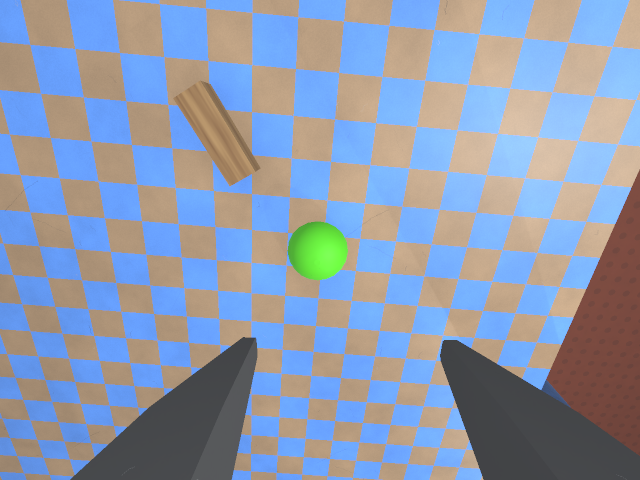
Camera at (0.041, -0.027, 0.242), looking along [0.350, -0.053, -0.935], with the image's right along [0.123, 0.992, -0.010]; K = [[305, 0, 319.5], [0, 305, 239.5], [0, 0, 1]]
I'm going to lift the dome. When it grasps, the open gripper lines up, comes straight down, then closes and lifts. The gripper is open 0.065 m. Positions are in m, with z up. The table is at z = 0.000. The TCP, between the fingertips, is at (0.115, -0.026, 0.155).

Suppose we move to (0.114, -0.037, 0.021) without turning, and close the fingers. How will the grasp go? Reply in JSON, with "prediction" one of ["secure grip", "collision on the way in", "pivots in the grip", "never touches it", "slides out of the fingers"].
{"prediction": "never touches it"}

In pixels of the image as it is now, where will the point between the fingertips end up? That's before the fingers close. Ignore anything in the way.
(320, 227)

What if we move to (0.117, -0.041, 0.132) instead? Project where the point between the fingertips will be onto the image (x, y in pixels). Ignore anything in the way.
(310, 318)

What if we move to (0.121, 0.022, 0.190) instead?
(563, 448)

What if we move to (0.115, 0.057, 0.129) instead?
(543, 286)

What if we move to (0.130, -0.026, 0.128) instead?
(347, 333)
